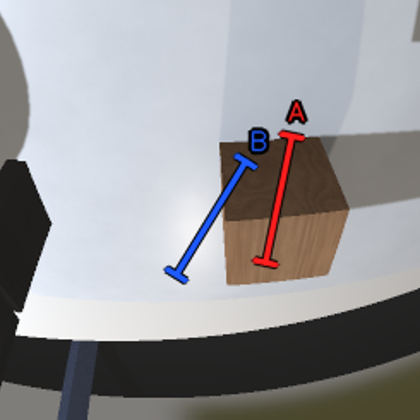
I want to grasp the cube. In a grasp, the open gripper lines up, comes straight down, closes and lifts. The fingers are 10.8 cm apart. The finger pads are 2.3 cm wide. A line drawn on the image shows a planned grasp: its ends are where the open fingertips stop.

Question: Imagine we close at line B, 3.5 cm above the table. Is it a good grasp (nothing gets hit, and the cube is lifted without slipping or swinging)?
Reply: No
